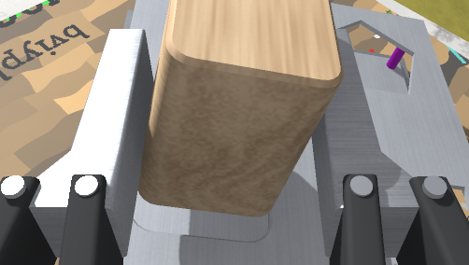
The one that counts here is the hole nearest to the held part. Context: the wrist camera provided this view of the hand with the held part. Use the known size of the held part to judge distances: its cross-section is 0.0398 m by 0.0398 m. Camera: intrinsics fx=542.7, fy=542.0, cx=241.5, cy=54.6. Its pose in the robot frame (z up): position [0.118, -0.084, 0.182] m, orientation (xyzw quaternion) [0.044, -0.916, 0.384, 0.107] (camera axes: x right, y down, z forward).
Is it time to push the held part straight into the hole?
Yes. It's lined up and straight, so slide it straight in.
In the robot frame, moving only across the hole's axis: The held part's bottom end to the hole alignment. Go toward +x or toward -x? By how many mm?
-x, 1 mm
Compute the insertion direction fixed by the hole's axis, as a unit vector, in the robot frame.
[0.00, 0.00, -1.00]
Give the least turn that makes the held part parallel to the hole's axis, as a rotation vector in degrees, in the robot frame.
[0, 0, 0]
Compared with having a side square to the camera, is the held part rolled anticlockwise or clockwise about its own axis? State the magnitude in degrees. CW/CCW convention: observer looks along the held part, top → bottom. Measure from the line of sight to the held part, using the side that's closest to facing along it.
Anticlockwise, 13.2°
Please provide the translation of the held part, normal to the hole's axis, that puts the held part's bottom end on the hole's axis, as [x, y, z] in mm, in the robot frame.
[-0.7, 0.1, 0.0]
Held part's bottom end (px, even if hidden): [208, 154]
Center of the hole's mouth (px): [204, 172]
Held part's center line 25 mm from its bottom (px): [226, 102]
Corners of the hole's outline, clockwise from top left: [146, 111], [266, 129], [271, 242], [127, 227]
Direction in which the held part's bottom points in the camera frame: [-0.24, 0.70, 0.68]
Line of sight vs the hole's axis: 34.1°
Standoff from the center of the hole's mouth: 10 mm
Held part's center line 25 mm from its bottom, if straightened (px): [225, 102]
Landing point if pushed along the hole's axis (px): [202, 172]
